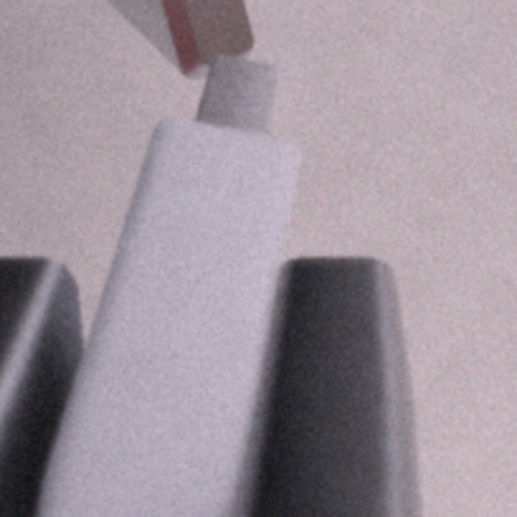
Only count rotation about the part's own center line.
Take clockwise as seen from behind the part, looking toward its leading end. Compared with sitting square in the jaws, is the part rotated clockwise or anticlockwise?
Clockwise
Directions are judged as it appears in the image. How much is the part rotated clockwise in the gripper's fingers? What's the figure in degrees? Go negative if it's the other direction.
+12
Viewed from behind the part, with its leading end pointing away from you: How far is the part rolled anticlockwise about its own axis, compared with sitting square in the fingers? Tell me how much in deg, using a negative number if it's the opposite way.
-12
